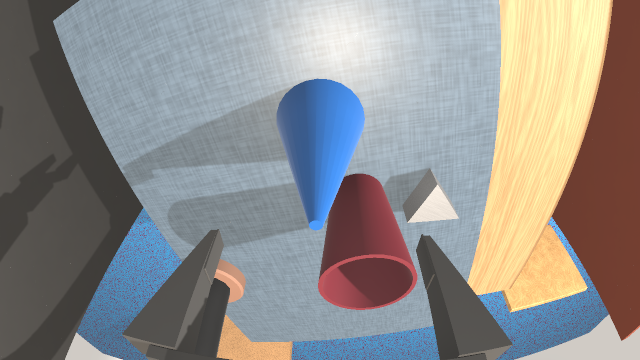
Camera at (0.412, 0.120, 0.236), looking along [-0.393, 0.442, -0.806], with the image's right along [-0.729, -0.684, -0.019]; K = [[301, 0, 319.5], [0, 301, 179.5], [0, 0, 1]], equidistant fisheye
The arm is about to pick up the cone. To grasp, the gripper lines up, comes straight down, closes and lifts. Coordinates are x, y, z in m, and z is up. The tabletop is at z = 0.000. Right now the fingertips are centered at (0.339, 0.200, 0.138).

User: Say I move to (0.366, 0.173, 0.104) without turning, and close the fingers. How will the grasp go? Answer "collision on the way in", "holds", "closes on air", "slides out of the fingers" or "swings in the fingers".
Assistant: closes on air
